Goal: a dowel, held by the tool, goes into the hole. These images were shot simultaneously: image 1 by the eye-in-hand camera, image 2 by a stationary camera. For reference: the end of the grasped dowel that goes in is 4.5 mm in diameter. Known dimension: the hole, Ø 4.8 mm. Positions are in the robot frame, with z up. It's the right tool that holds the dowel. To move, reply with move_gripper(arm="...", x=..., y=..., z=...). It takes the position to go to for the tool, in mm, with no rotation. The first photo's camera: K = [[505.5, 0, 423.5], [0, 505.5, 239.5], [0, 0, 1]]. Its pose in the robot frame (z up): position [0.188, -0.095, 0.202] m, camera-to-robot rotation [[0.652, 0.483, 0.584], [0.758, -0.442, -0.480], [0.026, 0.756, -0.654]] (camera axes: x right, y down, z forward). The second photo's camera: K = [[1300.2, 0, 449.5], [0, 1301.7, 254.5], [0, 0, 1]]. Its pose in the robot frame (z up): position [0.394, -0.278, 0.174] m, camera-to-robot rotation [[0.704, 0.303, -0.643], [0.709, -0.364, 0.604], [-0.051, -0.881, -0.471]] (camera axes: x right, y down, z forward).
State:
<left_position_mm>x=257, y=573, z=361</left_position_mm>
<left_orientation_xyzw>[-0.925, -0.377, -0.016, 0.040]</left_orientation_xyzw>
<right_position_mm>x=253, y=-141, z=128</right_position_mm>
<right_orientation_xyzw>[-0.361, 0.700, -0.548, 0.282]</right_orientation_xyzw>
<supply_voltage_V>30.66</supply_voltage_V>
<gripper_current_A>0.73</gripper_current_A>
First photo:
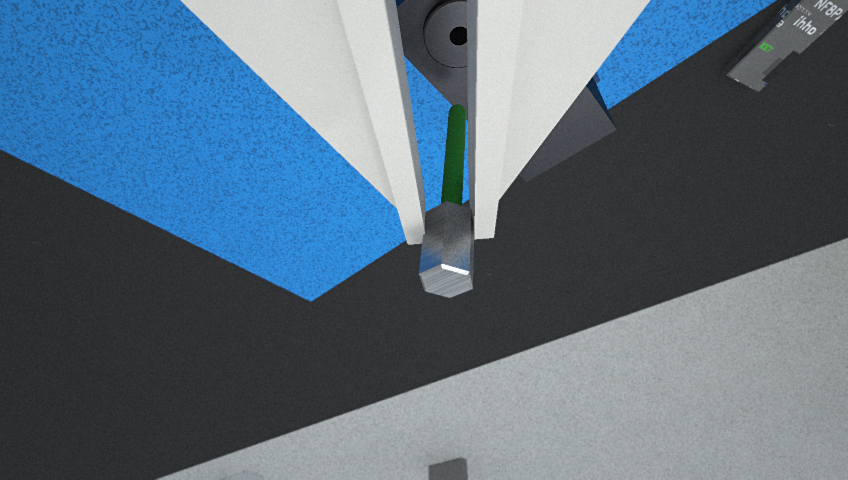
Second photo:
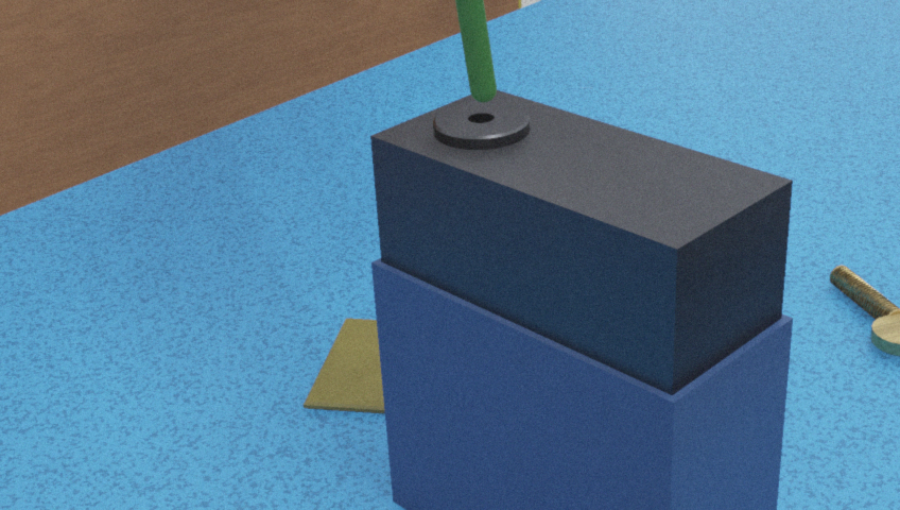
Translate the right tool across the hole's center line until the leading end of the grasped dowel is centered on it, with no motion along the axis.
move_gripper(arm="right", x=242, y=-131, z=128)
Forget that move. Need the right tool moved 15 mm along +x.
move_gripper(arm="right", x=268, y=-141, z=128)
